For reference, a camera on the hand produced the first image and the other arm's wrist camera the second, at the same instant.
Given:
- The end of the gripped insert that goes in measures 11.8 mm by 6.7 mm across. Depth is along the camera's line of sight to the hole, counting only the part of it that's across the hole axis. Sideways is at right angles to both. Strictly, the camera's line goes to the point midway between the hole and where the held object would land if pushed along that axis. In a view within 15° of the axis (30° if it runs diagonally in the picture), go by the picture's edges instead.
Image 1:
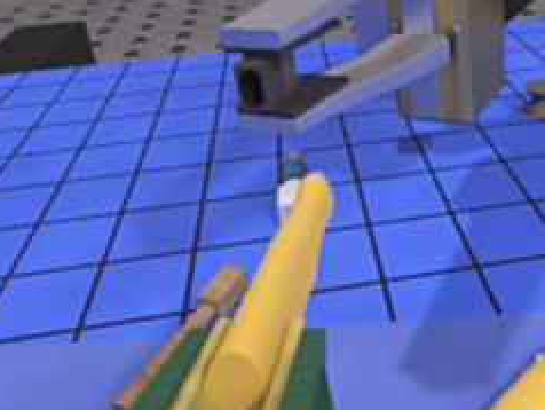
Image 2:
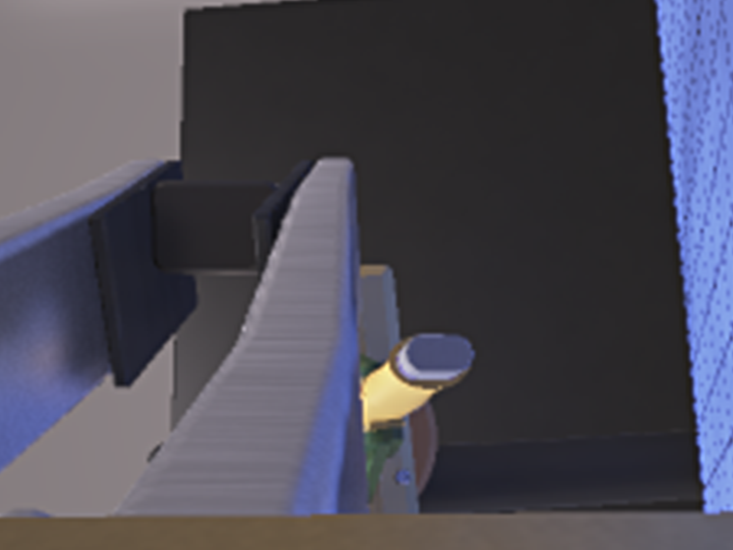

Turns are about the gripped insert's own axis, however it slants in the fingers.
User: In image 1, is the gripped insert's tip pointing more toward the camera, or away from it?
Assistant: away
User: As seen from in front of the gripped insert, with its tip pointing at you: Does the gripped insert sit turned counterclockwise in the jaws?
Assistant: no
